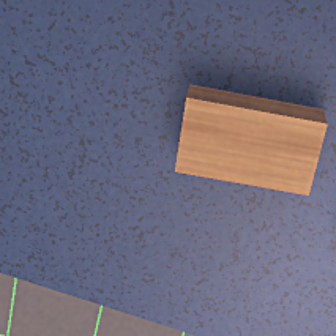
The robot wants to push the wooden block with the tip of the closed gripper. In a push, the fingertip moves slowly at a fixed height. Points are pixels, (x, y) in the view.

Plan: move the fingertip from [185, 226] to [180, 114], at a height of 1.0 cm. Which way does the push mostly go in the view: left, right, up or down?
up

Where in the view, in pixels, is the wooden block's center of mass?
[249, 140]

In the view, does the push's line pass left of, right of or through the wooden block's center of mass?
Left of it

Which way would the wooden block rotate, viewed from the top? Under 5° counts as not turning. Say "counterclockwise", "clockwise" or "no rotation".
clockwise
